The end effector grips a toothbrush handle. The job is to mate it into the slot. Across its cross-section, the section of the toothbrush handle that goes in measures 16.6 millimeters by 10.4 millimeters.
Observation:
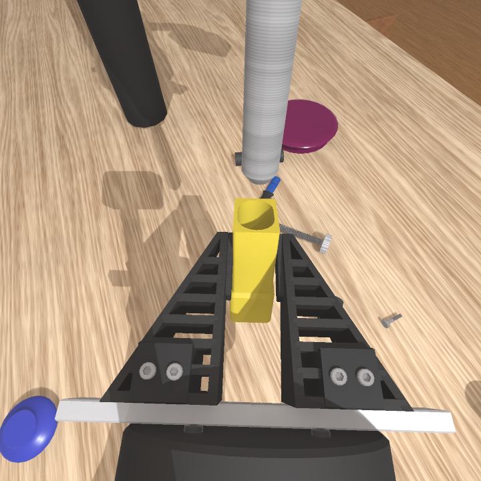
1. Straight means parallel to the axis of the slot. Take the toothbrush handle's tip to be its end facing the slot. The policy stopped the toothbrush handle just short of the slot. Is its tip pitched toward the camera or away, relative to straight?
Its tip is pitched away from the camera.
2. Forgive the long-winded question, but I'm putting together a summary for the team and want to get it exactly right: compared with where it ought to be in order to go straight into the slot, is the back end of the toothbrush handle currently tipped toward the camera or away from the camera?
Toward
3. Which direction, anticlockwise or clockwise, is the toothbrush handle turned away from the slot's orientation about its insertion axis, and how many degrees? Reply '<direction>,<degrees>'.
clockwise,8
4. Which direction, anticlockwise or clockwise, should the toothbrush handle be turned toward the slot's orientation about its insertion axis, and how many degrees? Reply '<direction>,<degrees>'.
anticlockwise,8
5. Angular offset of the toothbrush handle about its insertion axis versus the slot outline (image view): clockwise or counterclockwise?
clockwise
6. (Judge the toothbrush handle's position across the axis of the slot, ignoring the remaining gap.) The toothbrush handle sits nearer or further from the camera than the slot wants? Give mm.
Nearer, 20 mm.
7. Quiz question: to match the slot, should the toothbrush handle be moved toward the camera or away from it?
Away from it
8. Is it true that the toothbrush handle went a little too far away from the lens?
No
